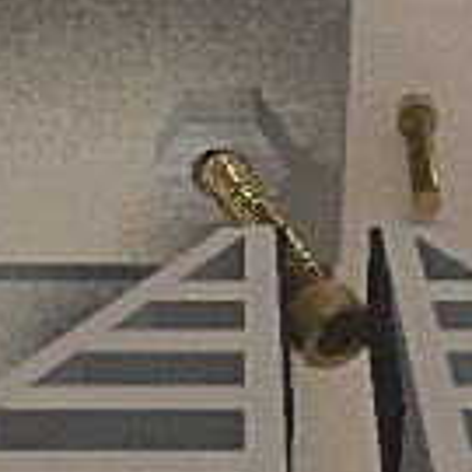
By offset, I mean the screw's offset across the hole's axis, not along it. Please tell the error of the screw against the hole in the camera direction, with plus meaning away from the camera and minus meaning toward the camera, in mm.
-4 mm

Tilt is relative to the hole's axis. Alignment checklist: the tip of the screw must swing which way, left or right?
right

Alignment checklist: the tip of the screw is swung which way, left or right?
left
